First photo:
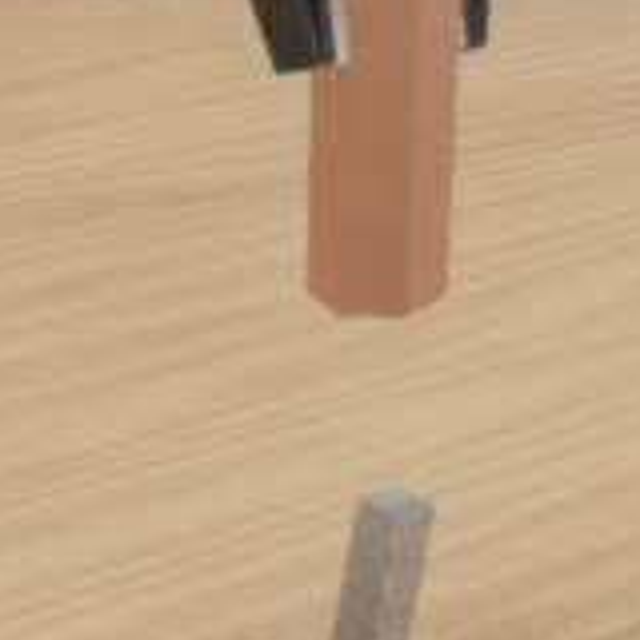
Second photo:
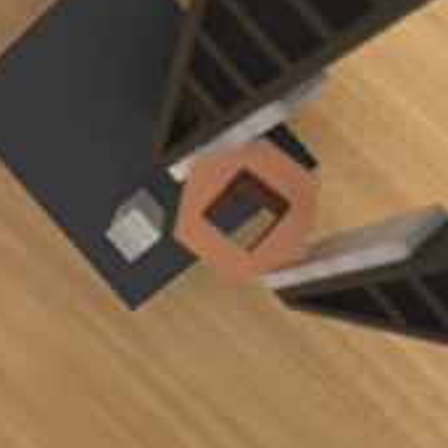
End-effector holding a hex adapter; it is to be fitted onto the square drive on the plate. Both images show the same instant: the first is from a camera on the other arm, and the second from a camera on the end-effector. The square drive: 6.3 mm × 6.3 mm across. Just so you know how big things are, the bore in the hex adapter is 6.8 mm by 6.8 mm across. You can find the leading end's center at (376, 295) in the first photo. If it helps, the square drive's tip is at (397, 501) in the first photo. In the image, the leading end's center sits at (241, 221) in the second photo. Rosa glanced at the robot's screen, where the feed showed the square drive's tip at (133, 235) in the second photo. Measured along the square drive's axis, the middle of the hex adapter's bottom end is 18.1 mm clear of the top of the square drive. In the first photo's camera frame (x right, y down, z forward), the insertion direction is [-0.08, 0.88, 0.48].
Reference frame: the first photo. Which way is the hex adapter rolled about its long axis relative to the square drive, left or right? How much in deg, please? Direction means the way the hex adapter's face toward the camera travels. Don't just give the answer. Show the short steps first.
Across its leading end, its midline runs from (326, 283) to (426, 308)
Matched to the square drive, that would run from (333, 280) to (420, 311)
So it's rolled about 10° right
Answer: right, 10°
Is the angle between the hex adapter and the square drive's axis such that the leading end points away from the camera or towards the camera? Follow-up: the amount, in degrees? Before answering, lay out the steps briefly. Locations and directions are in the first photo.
If it were straight, the hex adapter would be seen about 72° from end-on
It's seen about 69° from end-on
Its tail end leans 72 - 69 = 3° towards the camera, so its leading end points away from the camera
Answer: away, 3°
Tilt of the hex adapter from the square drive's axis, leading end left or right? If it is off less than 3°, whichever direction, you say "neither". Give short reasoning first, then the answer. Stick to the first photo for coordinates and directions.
Leading end at (376, 295)
30 mm back along its center line: (385, 32)
If it were straight, that would be at (425, 30)
The difference has a component of 38.8 px left
At about 9.48 px/mm, that's 38.8 / 9.48 = 4.1 mm
Its tail end leans asin(4.1 / 30) = 8° that way, so its leading end points right
Answer: right
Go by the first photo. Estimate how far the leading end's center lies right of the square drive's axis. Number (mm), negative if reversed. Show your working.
Leading end at (376, 295), square drive at (397, 501)
Gap along the axis ≈ 18.1 mm
Pushed straight on, it lands at (348, 442)
Its miss has a component of 59.0 px left
Scale that way ≈ 8.95 px/mm
Offset = 59.0 / 8.95 = 6.6 mm
Answer: -6.6
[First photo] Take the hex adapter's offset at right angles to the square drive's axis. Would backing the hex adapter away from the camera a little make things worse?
Yes
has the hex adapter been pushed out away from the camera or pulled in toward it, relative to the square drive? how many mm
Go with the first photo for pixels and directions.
pushed out away from the camera, 15.1 mm
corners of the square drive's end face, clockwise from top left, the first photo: (356, 495), (397, 485), (438, 506), (398, 517)
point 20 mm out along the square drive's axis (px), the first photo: (431, 331)
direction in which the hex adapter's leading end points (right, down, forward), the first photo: [0.07, 0.86, 0.50]
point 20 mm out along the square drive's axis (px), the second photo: (127, 252)
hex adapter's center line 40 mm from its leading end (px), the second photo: (245, 212)
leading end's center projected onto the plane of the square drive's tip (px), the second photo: (236, 207)
